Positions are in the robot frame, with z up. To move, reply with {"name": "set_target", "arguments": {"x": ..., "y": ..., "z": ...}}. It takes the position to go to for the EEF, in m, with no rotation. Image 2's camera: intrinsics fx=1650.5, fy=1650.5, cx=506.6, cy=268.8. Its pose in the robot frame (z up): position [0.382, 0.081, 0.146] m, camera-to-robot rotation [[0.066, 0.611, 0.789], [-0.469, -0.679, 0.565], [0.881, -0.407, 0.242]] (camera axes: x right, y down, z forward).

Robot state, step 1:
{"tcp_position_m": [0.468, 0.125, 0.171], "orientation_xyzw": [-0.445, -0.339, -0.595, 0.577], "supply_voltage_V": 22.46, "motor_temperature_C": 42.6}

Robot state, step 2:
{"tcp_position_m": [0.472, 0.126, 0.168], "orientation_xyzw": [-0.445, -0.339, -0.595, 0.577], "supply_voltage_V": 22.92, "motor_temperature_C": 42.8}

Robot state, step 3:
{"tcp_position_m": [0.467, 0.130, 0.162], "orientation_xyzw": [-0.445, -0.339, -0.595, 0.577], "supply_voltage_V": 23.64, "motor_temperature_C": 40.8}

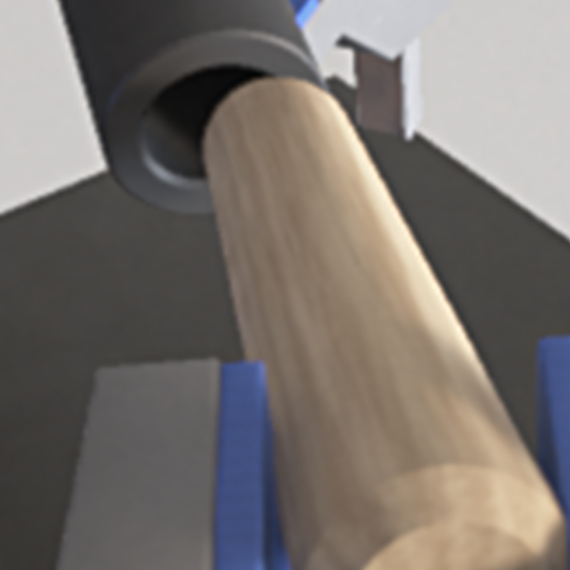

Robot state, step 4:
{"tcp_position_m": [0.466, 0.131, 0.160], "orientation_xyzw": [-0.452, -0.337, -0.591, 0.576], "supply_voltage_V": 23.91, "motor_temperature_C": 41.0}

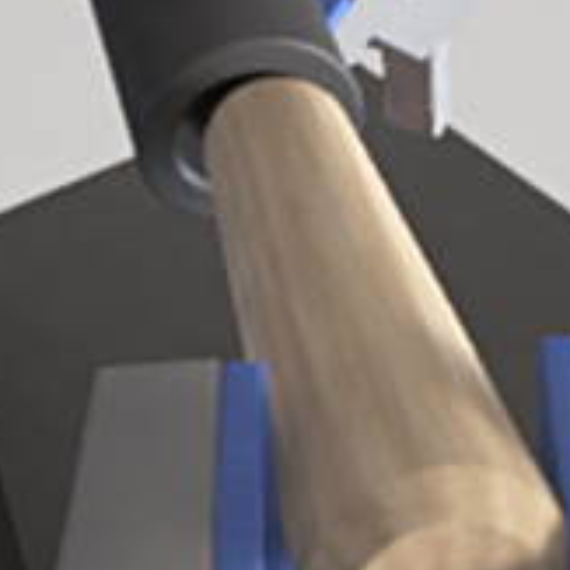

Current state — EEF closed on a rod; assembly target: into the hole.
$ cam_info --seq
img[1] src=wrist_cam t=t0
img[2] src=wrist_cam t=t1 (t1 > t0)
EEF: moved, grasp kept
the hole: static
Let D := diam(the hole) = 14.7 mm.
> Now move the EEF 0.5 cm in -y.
{"name": "set_target", "arguments": {"x": 0.466, "y": 0.126, "z": 0.160}}

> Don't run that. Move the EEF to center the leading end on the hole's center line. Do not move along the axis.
{"name": "set_target", "arguments": {"x": 0.466, "y": 0.131, "z": 0.158}}

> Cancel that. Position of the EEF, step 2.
[0.472, 0.126, 0.168]
